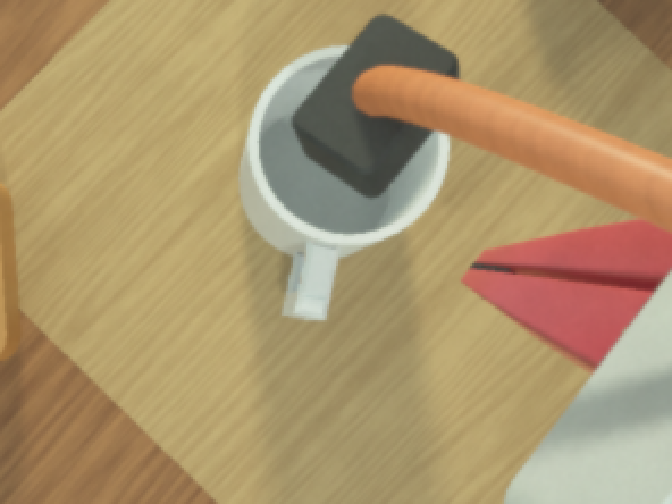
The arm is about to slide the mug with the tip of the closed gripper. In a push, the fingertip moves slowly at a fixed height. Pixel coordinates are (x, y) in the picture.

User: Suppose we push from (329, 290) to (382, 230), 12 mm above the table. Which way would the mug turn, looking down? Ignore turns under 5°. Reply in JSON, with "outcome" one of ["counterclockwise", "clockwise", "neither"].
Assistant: {"outcome": "counterclockwise"}
